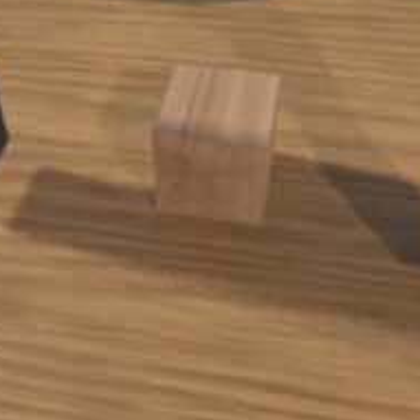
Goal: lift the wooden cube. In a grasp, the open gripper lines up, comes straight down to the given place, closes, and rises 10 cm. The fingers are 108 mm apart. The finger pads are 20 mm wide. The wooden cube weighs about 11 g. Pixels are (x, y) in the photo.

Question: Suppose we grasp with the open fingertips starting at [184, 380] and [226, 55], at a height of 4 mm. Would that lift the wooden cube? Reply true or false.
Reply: true
